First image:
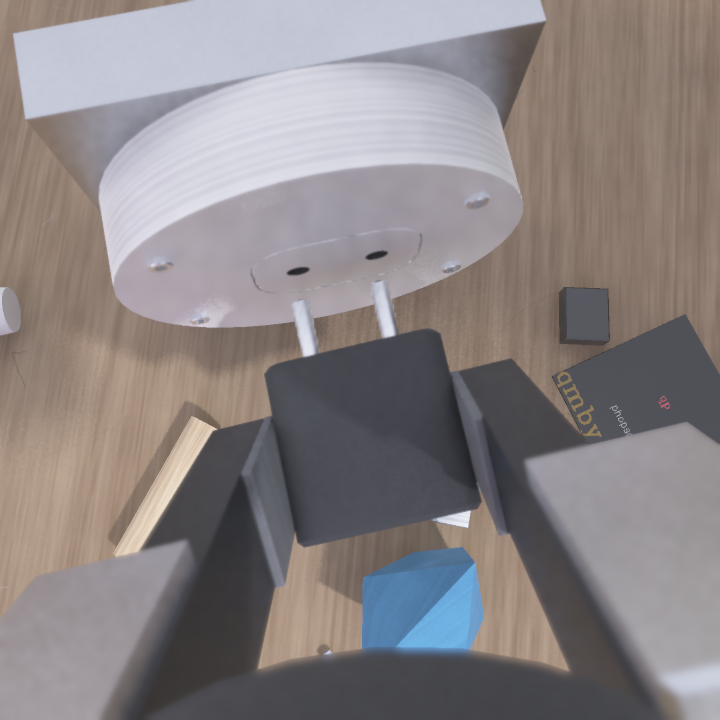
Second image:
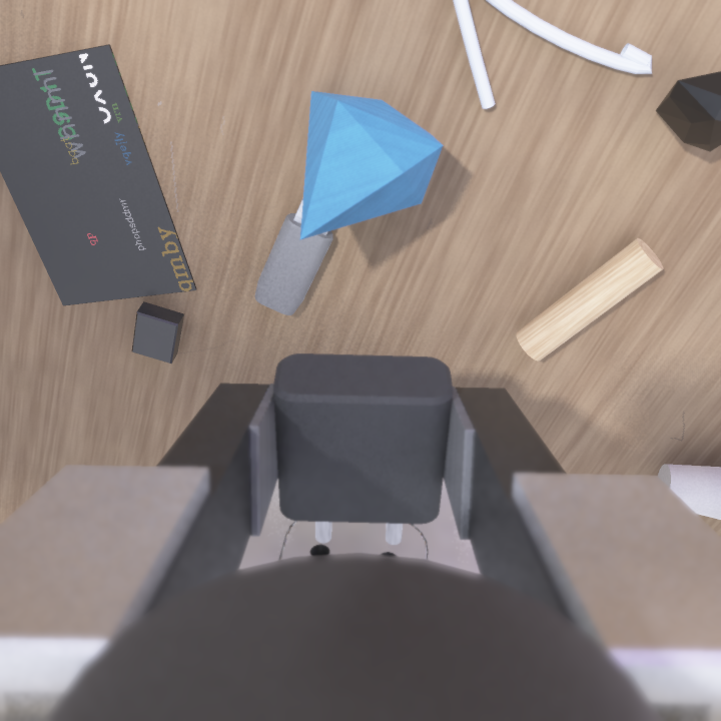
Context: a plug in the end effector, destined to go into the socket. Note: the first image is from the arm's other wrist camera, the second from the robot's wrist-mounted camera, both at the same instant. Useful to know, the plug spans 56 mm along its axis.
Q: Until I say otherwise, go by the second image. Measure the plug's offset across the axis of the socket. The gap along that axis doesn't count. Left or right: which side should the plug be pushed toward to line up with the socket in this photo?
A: left
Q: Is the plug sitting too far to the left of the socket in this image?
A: No
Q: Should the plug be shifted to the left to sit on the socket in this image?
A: Yes
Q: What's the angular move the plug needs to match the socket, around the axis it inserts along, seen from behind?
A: 6 degrees clockwise
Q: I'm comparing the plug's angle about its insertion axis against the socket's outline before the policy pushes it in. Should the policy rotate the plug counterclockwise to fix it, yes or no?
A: No.
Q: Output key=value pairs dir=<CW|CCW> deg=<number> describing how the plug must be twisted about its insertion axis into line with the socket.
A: dir=CW deg=6
